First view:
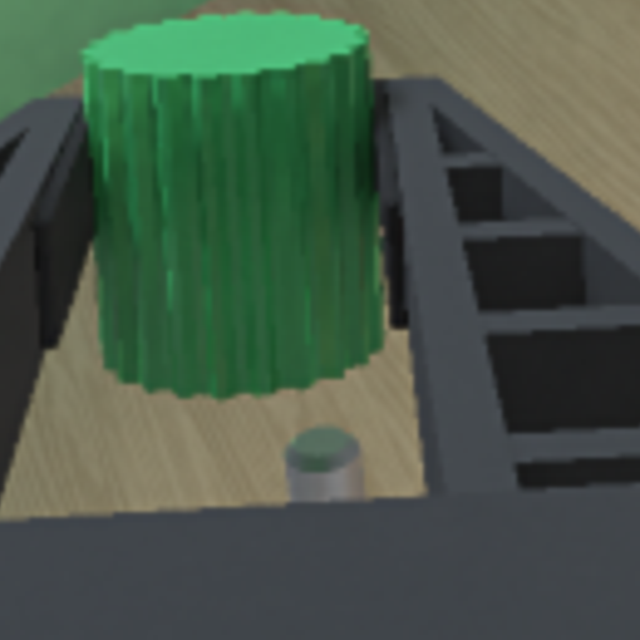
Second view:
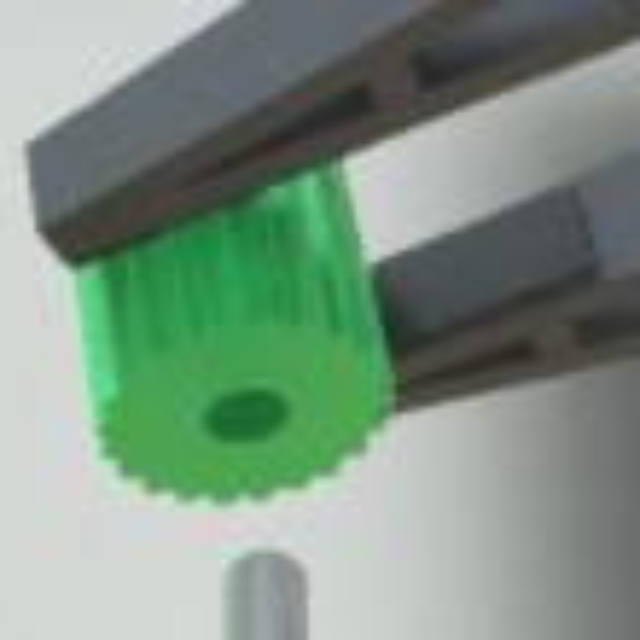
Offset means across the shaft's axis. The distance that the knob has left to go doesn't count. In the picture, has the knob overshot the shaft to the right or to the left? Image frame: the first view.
It has overshot to the left.
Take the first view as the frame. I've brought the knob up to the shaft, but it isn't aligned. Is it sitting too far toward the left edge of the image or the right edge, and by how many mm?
The left edge, 5.1 mm
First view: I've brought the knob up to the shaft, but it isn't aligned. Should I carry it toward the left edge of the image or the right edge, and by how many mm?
The right edge, 5.1 mm
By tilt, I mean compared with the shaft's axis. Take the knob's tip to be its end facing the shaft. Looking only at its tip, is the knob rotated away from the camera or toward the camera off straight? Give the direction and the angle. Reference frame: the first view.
Toward the camera, 9°
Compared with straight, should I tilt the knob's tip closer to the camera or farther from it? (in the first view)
Farther from the camera.
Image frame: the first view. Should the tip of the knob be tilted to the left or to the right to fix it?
The tip should be tilted to the right.
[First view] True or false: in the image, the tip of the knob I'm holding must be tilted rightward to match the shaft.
True
